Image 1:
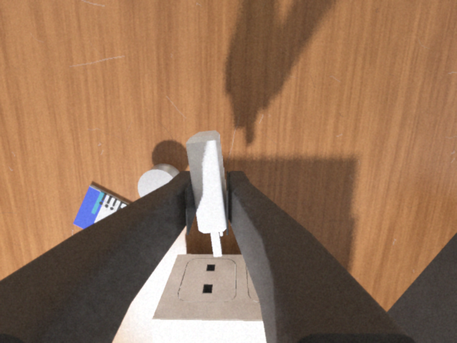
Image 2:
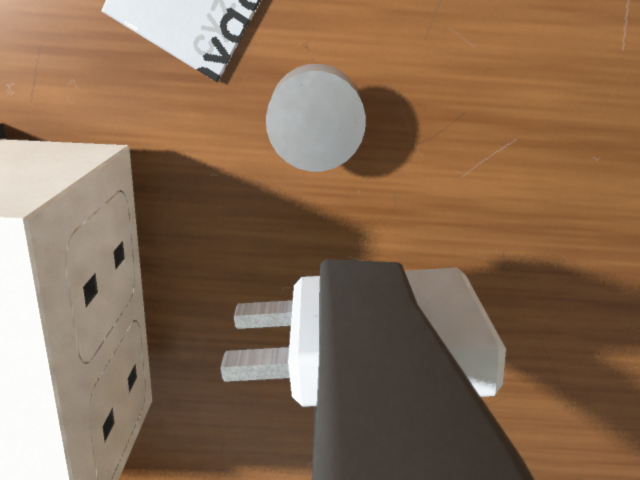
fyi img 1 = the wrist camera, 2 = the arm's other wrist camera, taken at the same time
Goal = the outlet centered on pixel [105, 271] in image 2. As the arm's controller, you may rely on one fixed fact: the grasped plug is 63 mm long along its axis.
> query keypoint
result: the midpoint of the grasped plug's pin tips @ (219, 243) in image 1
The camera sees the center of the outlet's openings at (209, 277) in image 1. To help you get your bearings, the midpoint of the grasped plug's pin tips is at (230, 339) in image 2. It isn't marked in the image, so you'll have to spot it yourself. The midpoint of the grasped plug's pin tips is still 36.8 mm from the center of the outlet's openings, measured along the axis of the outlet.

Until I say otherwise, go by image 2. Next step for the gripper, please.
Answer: Swing the grasped plug's rear end 5.7° toward the bottom of the picture and 3.1° to the far side, pivoting on its tip. Move the grasped plug 16 mm toward the top of the picture and 13 mm to the far side. Then push it straight in.

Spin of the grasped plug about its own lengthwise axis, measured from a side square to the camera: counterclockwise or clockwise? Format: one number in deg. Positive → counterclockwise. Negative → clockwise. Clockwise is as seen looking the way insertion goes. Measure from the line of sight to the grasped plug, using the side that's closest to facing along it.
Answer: 33.4

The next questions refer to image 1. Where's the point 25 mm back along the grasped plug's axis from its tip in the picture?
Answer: (213, 202)

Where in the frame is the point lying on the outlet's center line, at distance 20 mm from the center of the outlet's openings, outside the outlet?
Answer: (208, 251)

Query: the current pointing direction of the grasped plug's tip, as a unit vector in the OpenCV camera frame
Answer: [0.11, 0.97, 0.23]

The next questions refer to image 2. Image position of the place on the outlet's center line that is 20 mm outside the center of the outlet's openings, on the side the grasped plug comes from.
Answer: (178, 274)

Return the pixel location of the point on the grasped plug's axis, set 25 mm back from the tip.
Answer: (329, 333)

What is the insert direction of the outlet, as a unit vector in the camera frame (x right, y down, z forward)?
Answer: [-1.00, -0.04, -0.02]

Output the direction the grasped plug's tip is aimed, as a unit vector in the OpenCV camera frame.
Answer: [-1.00, 0.06, 0.02]

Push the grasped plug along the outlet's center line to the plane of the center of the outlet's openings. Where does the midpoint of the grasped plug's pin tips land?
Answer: (82, 333)

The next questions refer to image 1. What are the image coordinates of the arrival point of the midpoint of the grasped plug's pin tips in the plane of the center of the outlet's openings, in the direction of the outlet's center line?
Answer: (219, 297)
